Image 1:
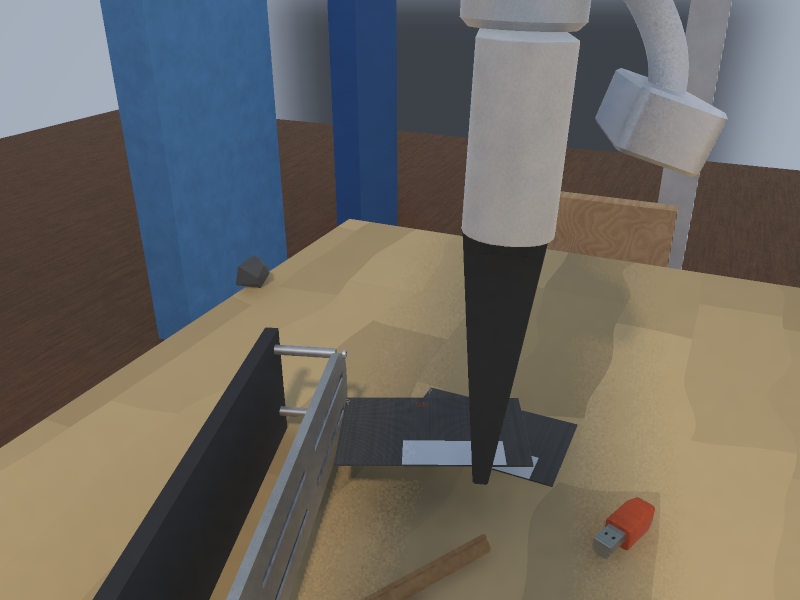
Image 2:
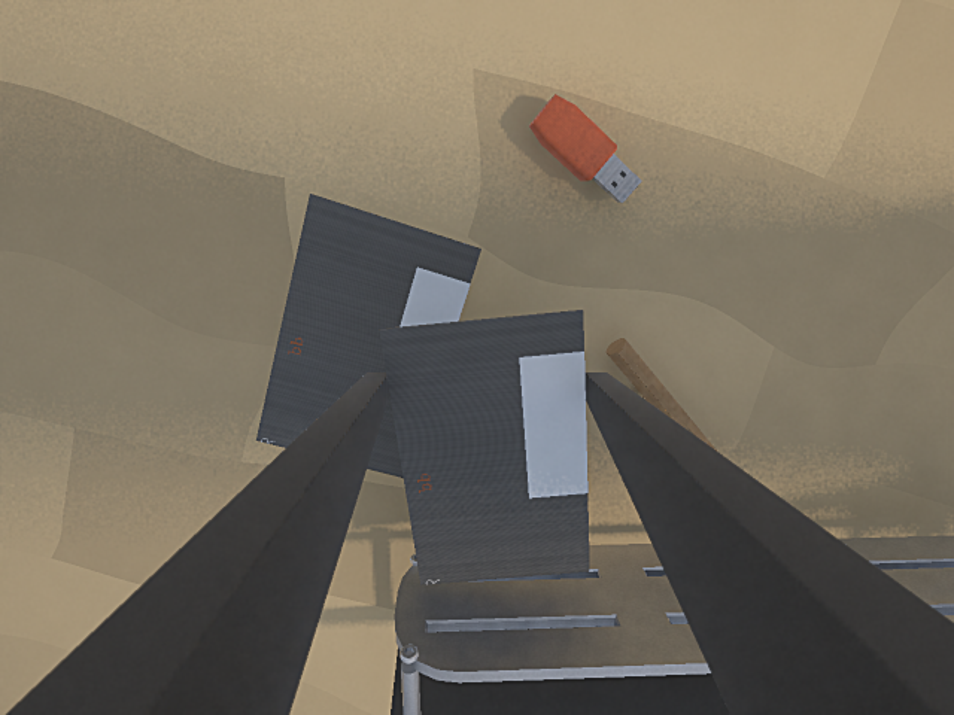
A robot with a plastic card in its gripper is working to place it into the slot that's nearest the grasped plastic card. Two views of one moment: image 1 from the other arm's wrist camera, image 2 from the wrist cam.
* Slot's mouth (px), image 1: (331, 441)
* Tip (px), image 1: (340, 429)
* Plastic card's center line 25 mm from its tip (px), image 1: (394, 429)
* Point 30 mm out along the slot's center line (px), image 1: (395, 446)
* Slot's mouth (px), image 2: (514, 575)
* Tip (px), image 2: (504, 577)
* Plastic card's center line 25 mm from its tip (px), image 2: (498, 512)
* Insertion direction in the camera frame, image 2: [0.00, 0.95, 0.31]
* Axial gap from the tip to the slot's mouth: 3.6 mm
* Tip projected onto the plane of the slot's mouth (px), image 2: (504, 586)
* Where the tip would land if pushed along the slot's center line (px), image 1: (333, 428)
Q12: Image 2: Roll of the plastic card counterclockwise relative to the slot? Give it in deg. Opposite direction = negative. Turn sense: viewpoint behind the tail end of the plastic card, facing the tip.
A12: -2
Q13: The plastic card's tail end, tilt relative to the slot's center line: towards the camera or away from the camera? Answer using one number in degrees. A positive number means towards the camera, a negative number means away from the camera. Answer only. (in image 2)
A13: +2
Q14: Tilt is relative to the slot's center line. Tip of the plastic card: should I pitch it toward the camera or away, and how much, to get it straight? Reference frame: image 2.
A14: Toward, 2°
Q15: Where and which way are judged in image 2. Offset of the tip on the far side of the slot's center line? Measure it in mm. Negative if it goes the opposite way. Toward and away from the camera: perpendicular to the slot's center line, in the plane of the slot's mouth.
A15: -5.2
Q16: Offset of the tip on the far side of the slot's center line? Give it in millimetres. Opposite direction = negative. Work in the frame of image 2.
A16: -5.2
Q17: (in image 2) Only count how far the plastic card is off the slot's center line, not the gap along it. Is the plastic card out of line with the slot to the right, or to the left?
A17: left
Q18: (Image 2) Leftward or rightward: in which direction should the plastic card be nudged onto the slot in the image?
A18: Rightward
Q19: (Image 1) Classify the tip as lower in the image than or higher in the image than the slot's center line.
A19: Higher
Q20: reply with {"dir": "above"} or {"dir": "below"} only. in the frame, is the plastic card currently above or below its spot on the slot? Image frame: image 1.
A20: {"dir": "above"}
